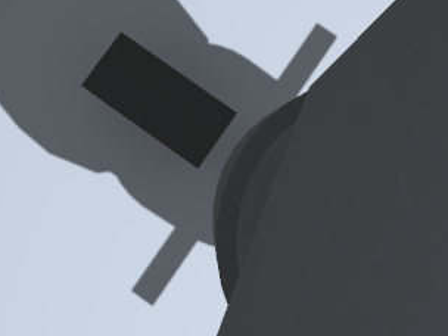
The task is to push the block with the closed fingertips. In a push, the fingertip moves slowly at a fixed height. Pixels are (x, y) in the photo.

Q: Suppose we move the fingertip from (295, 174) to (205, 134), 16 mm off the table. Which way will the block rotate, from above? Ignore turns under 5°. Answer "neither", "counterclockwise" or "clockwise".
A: neither
